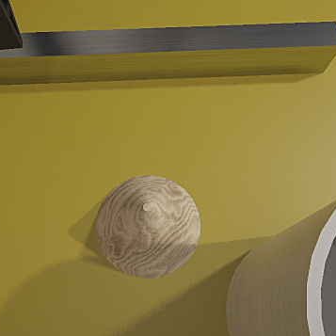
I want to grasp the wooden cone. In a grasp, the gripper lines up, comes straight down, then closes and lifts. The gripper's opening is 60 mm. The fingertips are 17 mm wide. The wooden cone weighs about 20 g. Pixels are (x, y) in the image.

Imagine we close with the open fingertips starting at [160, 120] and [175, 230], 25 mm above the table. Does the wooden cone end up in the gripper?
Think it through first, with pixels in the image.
Way in: clear.
The fingers overlap it by 7 mm from their tips.
They meet a corner or a slope.
That's too steep for friction to hold.
Answer: No.
